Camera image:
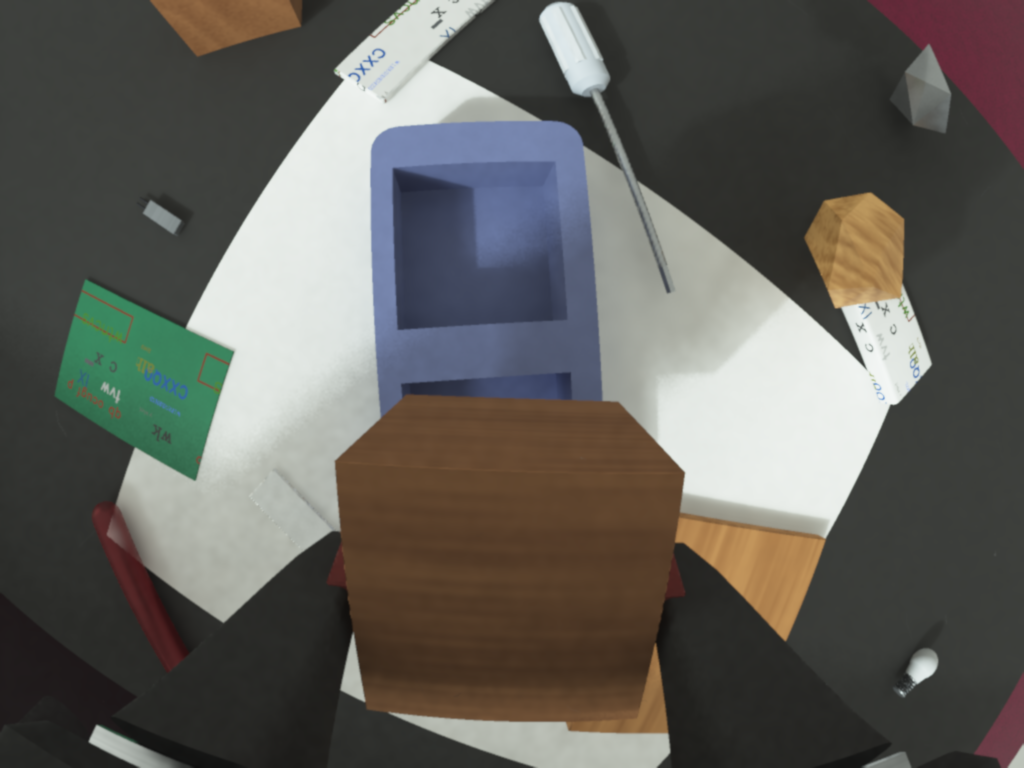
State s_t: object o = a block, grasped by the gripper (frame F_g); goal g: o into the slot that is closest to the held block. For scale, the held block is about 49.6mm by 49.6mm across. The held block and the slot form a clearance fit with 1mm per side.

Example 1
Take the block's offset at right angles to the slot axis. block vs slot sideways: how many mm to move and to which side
2.0 mm, left

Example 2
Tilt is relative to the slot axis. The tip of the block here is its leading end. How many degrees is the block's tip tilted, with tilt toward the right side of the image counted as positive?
6°

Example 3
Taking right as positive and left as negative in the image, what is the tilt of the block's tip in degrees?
6°

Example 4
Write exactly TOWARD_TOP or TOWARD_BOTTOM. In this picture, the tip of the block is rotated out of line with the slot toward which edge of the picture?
TOWARD_TOP

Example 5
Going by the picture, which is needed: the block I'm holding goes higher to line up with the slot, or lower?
higher

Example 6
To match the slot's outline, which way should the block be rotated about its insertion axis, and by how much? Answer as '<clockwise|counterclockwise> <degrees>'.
counterclockwise 5
